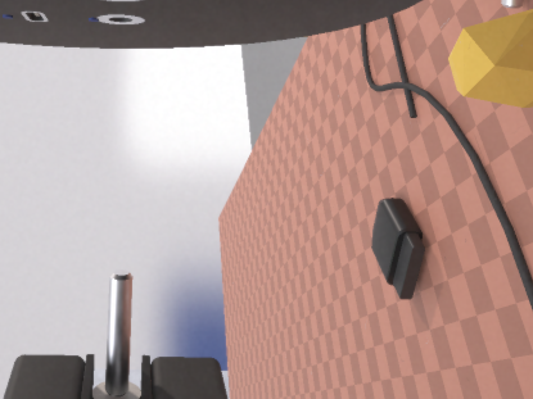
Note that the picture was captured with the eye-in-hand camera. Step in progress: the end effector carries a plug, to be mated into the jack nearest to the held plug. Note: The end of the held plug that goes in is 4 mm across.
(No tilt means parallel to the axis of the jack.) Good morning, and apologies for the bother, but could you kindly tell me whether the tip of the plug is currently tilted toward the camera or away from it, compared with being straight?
Toward
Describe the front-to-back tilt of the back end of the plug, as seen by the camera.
Leaning away from the camera
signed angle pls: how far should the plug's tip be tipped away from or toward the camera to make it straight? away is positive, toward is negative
+6.2°
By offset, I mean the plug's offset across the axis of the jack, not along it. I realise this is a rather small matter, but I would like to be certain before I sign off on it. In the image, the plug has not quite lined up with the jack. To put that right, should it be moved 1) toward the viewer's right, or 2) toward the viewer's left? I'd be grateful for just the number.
2
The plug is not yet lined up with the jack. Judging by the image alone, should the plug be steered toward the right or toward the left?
Toward the left
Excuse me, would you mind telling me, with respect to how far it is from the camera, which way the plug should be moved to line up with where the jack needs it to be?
Nearer the camera
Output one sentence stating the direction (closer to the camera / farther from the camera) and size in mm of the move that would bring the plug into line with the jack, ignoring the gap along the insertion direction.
Move it 3.4 mm closer to the camera.
